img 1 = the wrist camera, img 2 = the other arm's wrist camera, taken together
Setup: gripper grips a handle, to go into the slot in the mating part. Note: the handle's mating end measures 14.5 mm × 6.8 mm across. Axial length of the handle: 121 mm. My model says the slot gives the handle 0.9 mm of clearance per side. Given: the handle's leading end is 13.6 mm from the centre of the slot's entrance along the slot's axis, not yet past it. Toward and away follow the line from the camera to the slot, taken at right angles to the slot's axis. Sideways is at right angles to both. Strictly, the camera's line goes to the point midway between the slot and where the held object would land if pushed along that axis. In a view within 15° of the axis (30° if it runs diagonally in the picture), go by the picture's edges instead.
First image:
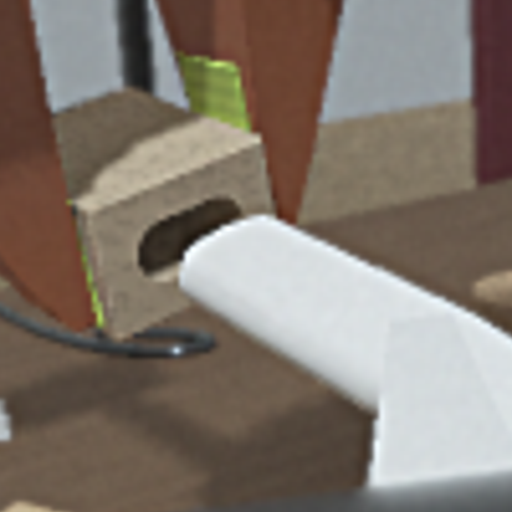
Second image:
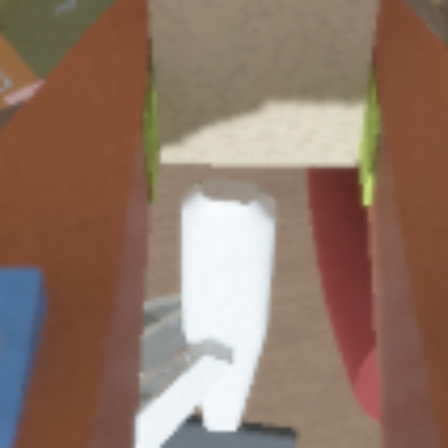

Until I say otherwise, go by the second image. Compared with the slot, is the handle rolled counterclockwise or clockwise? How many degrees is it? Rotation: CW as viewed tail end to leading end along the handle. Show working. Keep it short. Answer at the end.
Across its leading end, its midline runs from (200, 187) to (258, 194)
Matched to the slot, that would run from (200, 190) to (259, 191)
So it's rolled about 7° counterclockwise
Answer: Counterclockwise, 7 degrees
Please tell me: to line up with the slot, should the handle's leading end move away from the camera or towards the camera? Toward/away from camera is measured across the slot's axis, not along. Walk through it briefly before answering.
The second image: leading end at (229, 191), slot at (259, 111)
The first image: leading end at (214, 249), slot at (191, 239)
Let g be the gap along the axis, d the offset away from the second image's camera, and s the offset to the right in the second image
s ≈ -4.2 mm
In the second image it looks 11.9 mm out along the axis: 0.61 g - 0.8 d - 0.02 s = 11.9
In the first image it looks 3.0 mm out along the axis: 0.58 g + 0.58 d + 0.56 s = 3.0
Solving: g = 13.6 mm, d = -4.4 mm
Answer: Away
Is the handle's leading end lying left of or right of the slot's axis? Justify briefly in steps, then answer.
Leading end at (229, 191), slot at (259, 111)
Gap along the axis ≈ 13.6 mm
Pushed straight in, it lands at (229, 136)
Its miss has a component of 29.7 px left
Scale that way ≈ 7.13 px/mm
Offset = 29.7 / 7.13 = 4.2 mm
Answer: Left
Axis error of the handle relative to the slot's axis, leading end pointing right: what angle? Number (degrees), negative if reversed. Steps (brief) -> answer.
Leading end at (229, 191)
50 mm back along its center line: (224, 350)
If it were straight, that would be at (230, 347)
The difference has a component of 6.4 px left
At about 5.63 px/mm, that's 6.4 / 5.63 = 1.1 mm
Its tail end leans asin(1.1 / 50) = 1° that way, so its leading end points right
Answer: 1
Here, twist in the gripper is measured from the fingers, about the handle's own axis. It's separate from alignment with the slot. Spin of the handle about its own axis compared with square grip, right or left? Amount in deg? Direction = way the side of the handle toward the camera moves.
Left, 7 degrees
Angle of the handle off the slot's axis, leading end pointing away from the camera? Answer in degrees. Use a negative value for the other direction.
1
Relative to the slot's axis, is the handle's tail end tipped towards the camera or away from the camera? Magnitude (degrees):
Towards, 1 degree
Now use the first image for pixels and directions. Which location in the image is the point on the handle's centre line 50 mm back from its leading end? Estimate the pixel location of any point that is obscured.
(497, 404)
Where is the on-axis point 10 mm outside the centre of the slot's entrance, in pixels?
(233, 260)
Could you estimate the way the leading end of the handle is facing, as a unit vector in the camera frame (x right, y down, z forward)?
[-0.56, -0.25, 0.79]
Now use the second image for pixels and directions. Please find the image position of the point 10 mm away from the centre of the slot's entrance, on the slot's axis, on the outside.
(258, 152)
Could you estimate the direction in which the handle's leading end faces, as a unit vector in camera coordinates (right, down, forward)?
[0.04, -0.72, -0.70]
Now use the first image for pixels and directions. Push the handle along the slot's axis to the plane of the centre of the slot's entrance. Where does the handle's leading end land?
(157, 220)
